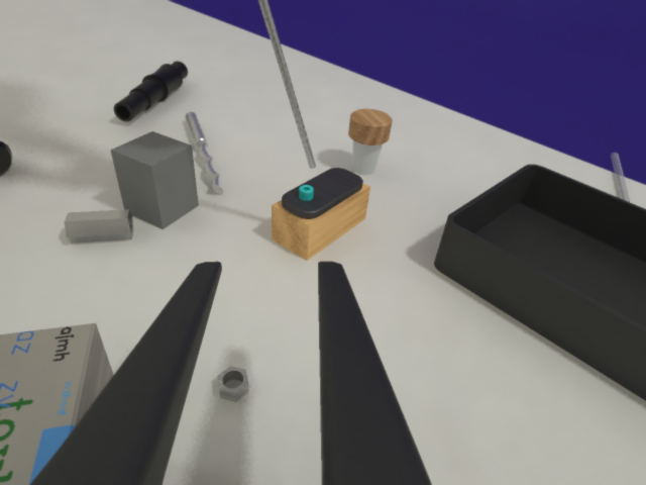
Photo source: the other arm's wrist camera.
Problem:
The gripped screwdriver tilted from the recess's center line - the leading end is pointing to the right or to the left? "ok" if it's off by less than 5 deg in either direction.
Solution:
Right
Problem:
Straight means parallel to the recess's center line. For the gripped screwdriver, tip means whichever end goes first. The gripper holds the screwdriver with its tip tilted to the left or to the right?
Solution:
The tip is tilted to the right.
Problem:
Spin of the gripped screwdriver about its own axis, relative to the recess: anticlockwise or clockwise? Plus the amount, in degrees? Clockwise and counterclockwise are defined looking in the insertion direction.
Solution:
Can't tell exactly from this view: somewhere between 54 deg clockwise and 13 deg anticlockwise. A closer look or another angle would help.
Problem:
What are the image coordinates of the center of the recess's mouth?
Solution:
(306, 188)
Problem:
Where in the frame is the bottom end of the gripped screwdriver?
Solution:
(312, 167)
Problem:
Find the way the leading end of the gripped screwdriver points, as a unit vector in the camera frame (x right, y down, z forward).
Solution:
[0.24, 0.77, 0.59]
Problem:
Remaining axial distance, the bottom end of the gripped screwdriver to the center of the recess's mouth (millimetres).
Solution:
10.9 mm
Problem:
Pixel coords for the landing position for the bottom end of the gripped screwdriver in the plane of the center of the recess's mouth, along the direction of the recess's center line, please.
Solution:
(311, 188)
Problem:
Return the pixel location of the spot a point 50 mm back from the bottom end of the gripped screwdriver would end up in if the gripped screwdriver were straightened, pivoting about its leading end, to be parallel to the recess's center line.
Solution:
(321, 49)
